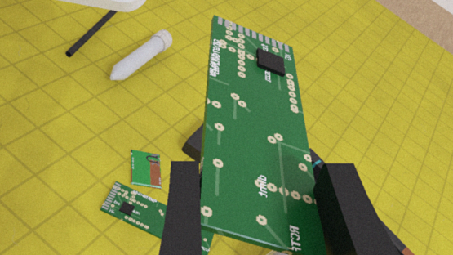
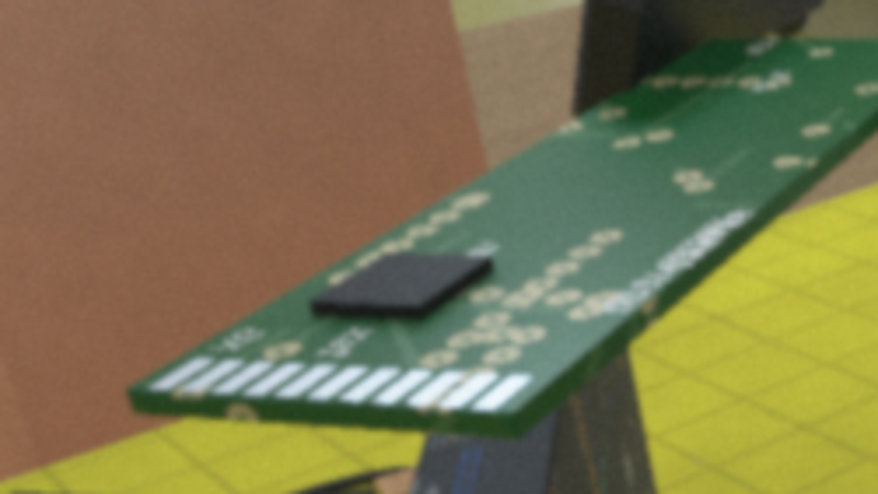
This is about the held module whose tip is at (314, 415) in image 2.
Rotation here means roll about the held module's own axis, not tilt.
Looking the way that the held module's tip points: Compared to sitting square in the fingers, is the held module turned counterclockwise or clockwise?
clockwise
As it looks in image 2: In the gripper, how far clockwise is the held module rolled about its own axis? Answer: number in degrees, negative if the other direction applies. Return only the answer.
-20
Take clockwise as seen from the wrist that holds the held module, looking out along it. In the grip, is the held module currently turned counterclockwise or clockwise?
clockwise
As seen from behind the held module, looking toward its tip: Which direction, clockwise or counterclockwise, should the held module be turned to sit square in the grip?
counterclockwise
